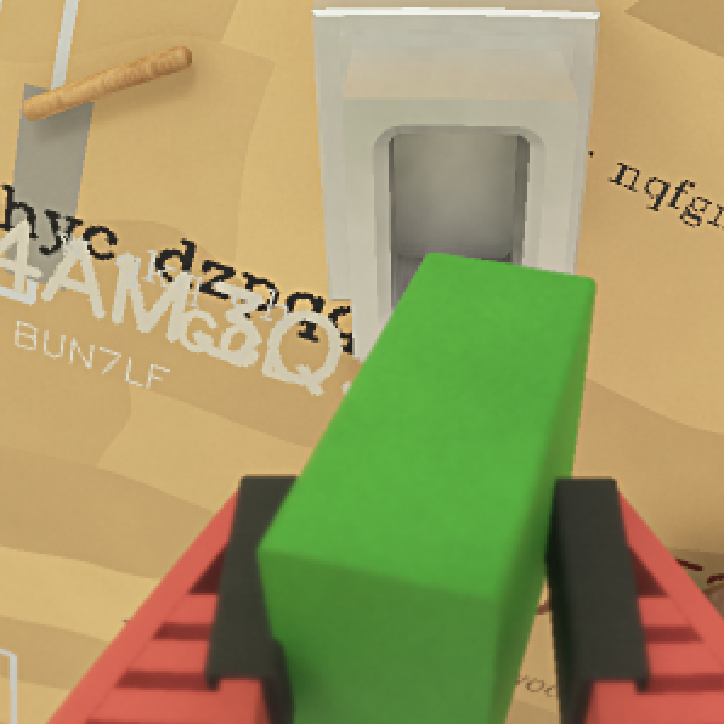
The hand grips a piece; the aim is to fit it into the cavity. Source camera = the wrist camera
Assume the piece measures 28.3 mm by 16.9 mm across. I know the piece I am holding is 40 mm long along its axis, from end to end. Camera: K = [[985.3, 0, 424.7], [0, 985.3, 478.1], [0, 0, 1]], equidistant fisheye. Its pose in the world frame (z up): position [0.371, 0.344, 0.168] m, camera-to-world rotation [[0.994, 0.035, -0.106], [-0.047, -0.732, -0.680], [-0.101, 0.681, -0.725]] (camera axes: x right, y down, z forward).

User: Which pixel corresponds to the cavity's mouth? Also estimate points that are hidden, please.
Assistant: (457, 238)
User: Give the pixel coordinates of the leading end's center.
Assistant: (502, 381)
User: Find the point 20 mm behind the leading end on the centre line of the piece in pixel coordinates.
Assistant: (452, 512)
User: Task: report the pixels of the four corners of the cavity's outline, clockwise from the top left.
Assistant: (387, 139), (532, 140), (519, 328), (391, 327)
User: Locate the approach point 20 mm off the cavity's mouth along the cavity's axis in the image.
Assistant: (461, 317)
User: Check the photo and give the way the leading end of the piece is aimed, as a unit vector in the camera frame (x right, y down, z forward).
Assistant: [0.28, -0.66, 0.70]
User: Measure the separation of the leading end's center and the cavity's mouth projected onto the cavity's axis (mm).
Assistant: 41
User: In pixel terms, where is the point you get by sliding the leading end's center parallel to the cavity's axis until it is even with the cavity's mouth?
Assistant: (485, 200)
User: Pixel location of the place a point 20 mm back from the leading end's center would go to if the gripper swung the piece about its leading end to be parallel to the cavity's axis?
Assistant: (514, 519)
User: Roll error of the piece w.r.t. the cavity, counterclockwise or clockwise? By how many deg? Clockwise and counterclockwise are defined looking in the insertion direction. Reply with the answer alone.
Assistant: 0°
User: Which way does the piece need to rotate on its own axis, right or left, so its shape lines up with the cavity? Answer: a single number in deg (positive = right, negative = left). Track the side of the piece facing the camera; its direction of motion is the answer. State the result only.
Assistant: 0
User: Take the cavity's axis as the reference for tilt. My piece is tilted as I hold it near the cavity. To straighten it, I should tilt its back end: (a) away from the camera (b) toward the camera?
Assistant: a
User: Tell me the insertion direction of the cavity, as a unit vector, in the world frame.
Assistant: [-0.10, 0.00, -1.00]
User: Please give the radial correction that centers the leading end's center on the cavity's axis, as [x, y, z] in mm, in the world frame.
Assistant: [-4.0, -5.9, 0.4]
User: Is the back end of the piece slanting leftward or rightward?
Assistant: It slants leftward.
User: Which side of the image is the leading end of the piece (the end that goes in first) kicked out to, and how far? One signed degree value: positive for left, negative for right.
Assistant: -16°
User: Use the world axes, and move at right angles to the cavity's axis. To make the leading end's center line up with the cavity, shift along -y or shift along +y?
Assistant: -y
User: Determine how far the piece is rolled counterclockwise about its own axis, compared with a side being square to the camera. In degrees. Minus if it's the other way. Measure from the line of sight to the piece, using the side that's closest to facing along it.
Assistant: 14
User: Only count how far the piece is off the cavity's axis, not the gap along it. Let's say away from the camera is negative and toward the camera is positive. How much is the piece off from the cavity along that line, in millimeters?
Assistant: +6 mm
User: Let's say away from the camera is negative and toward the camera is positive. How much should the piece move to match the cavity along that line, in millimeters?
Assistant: -6 mm
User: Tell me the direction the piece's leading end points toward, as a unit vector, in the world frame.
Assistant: [0.18, -0.01, -0.98]
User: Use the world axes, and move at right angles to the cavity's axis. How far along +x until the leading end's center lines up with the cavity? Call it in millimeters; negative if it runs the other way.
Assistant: -4
